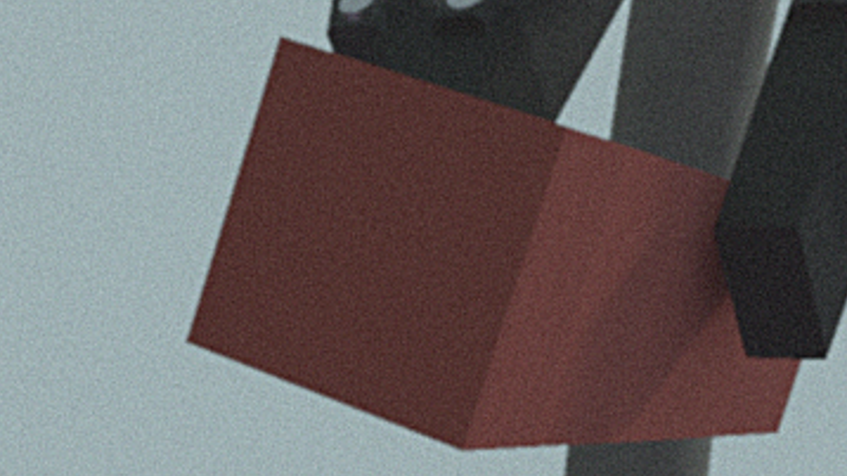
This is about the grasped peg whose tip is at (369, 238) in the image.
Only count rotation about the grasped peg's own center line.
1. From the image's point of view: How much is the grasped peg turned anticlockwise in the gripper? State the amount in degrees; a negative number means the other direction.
-17
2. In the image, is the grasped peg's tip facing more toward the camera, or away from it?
toward
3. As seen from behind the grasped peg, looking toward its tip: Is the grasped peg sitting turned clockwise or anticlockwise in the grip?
anticlockwise
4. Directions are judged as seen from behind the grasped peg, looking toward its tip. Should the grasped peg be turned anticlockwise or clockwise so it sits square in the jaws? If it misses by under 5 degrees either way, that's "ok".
clockwise
